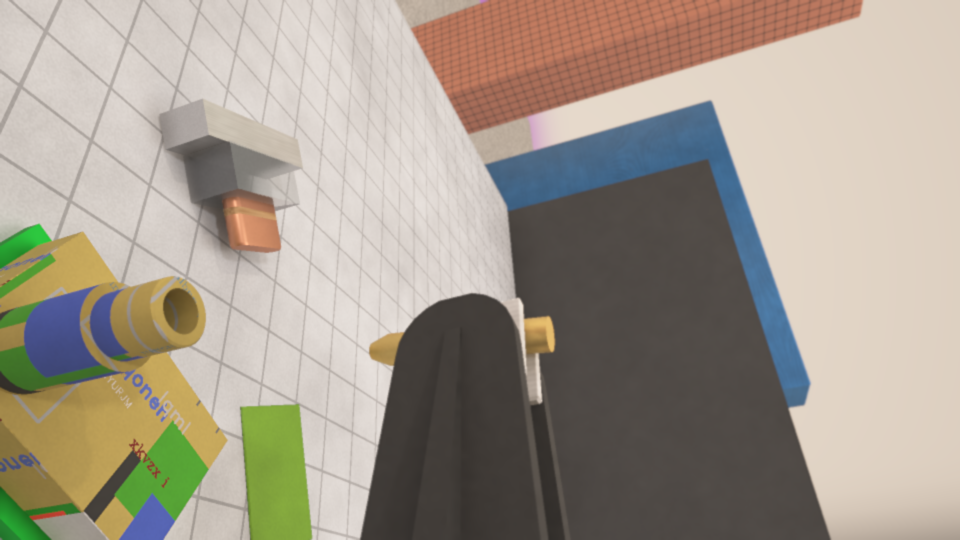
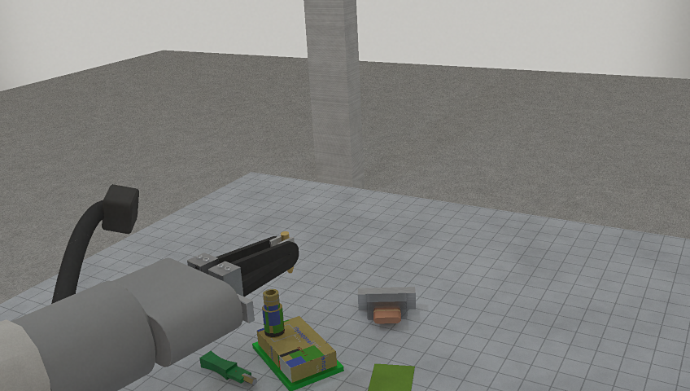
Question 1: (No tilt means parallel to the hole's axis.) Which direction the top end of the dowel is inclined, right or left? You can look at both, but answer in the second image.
It is inclined to the left.
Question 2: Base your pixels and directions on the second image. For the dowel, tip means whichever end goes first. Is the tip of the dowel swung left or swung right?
It's swung right.
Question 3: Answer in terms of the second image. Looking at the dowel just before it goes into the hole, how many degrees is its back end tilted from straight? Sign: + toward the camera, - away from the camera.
+5°
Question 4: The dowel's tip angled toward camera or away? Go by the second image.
away
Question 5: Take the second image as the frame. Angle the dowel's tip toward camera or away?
toward
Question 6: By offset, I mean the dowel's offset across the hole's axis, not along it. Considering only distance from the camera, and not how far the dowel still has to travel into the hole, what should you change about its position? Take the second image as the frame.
Move it farther from the camera
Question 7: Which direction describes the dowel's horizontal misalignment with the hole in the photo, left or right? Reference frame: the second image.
Right
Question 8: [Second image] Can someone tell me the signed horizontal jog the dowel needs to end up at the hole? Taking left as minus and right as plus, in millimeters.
-18.3 mm
